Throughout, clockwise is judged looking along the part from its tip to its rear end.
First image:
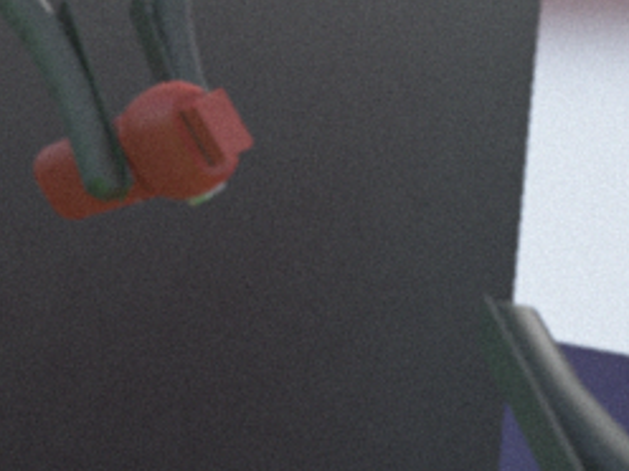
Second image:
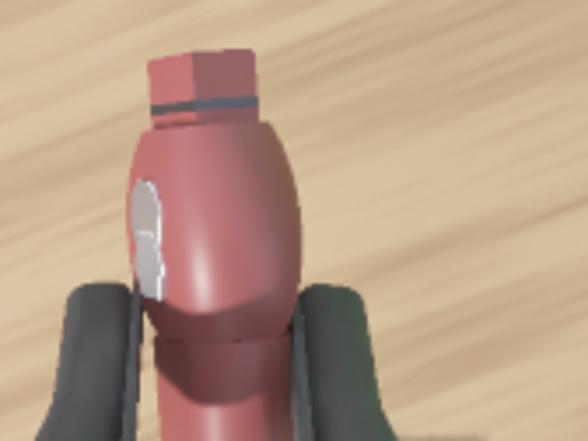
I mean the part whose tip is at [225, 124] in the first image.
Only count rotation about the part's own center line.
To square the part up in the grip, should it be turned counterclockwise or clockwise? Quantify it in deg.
Clockwise, 24°
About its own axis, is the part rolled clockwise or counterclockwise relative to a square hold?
Counterclockwise
